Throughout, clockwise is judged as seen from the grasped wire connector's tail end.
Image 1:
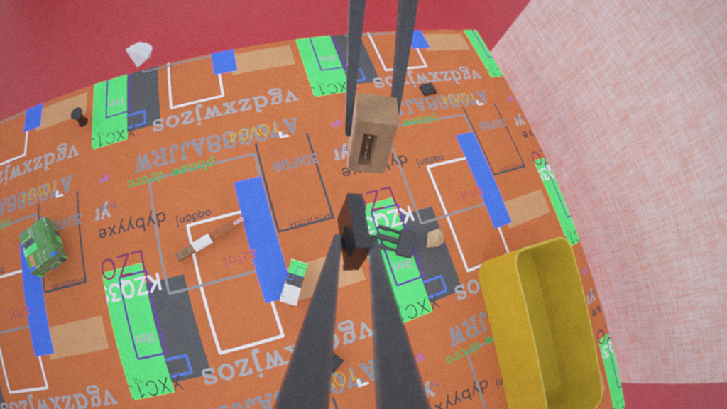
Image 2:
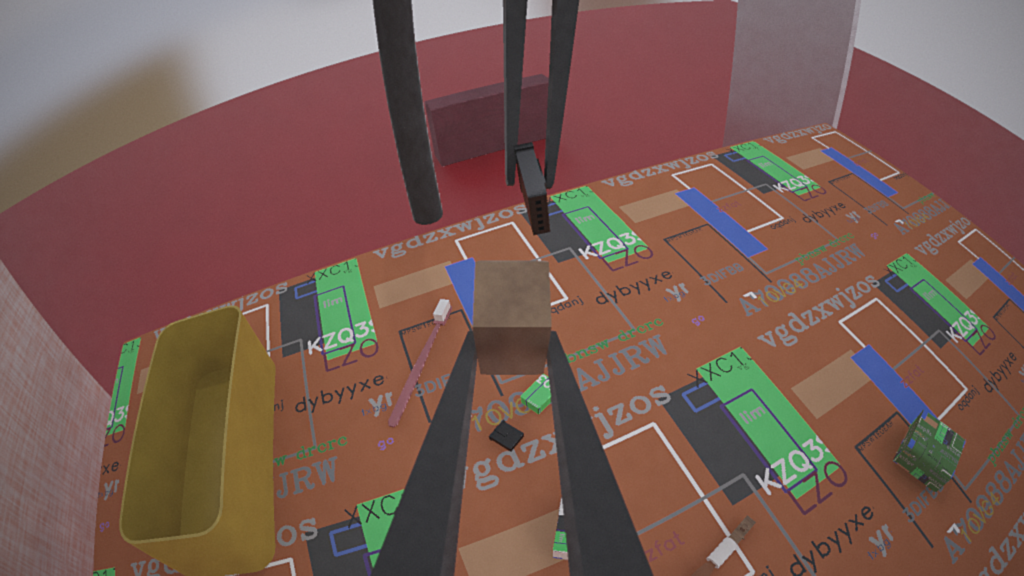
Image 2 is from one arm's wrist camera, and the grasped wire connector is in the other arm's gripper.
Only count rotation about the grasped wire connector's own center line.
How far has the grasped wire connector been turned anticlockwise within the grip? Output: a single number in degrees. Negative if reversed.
-14
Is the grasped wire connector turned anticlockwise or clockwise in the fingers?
clockwise
